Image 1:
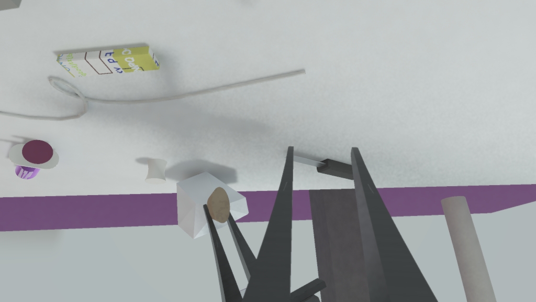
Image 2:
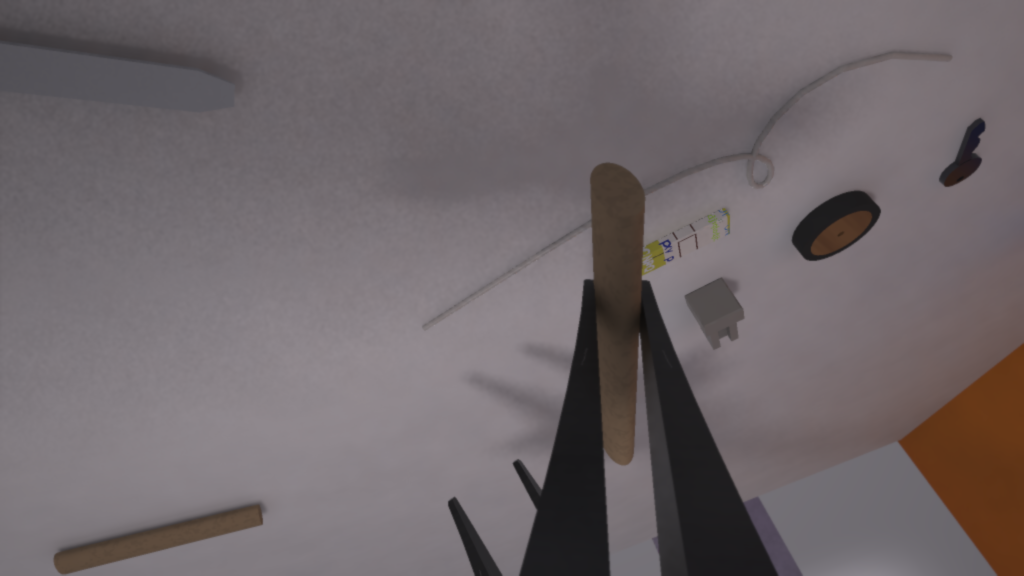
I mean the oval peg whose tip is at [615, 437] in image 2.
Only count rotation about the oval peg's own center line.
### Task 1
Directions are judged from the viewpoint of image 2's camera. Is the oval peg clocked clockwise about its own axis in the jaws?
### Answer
No
